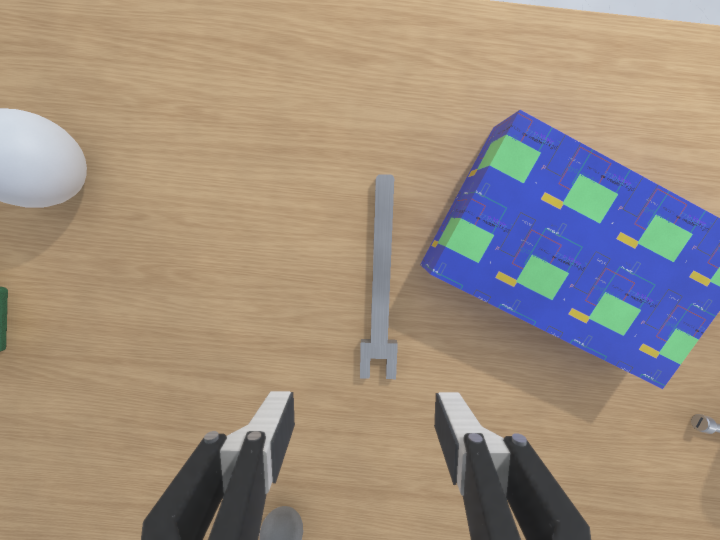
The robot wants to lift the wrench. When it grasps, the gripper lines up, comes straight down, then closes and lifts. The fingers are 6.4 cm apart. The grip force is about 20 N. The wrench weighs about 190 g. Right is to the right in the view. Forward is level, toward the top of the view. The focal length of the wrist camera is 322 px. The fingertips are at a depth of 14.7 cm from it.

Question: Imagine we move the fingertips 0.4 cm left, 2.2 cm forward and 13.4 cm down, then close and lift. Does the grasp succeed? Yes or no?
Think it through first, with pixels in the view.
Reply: Open fingertips: [322, 291] and [396, 291]
Their height above the table: 0.4 cm
Way in: clear.
The fingers overlap it by 0.4 cm from their tips.
Width at the pads: 1.4 cm
Once gripped, the pads press on it head-on.
Weight: about 190 g
Center of mass: [380, 290], 0.0 cm horizontally from the middle of where it's gripped
The pads can hold that.
Answer: Yes

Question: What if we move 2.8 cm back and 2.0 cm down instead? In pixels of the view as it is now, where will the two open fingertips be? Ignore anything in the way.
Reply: [304, 433] and [424, 434]

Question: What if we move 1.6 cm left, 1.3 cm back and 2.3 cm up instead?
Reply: [242, 473] and [405, 474]

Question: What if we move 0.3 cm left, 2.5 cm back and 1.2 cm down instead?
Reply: [295, 439] and [422, 440]

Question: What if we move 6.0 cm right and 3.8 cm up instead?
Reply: [446, 476] and [636, 478]

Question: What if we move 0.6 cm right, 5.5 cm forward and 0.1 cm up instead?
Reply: [302, 292] and [454, 292]

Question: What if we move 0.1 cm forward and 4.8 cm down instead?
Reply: [311, 359] and [417, 359]

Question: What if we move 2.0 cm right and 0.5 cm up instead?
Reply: [336, 415] and [482, 416]
